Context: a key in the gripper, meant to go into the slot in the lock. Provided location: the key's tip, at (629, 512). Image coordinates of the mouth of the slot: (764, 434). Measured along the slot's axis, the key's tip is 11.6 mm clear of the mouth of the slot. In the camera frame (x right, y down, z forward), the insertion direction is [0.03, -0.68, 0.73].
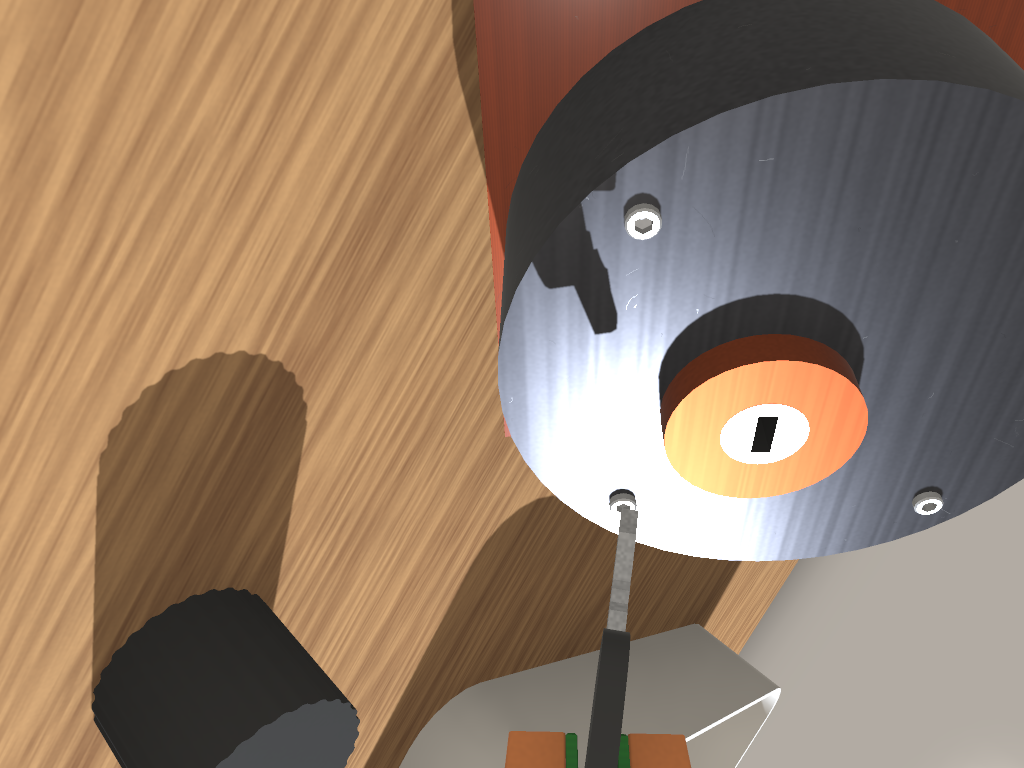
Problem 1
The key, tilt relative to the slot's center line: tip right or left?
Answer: right

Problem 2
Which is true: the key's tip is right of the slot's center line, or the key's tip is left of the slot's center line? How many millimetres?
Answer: left, 21.5 mm

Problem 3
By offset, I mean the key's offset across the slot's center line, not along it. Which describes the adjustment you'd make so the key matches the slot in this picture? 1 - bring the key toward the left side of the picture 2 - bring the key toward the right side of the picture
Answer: 2

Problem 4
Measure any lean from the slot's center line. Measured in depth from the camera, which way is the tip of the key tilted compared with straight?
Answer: Toward the camera

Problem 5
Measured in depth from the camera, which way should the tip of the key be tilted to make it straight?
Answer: Away from the camera
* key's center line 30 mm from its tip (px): (604, 726)
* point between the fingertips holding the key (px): (594, 750)
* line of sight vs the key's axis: 68°
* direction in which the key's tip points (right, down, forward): [0.18, -0.85, 0.49]
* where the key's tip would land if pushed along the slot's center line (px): (624, 454)
